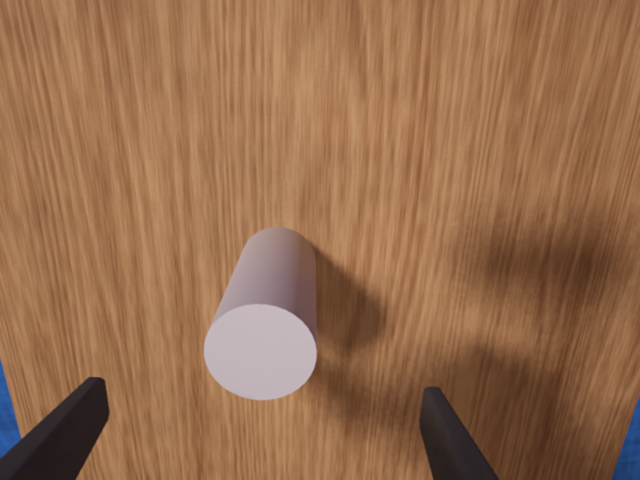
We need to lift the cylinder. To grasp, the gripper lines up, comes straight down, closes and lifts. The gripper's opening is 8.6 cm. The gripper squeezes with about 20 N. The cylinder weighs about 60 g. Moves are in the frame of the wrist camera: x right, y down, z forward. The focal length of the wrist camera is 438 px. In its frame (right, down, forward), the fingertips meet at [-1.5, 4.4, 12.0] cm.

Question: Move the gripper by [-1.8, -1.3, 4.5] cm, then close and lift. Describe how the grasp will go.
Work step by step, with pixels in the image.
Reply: Open fingertips: [117, 318] and [346, 326]
Their height above the table: 4.1 cm
Way in: clear.
The fingers overlap it by 3.1 cm from their tips.
Width at the pads: 3.3 cm
Once gripped, the pads press on it head-on.
Weight: about 60 g
Center of mass: [271, 298], 0.9 cm horizontally from the middle of where it's gripped
The pads can hold that.
Answer: It's held firmly, and lifts cleanly.
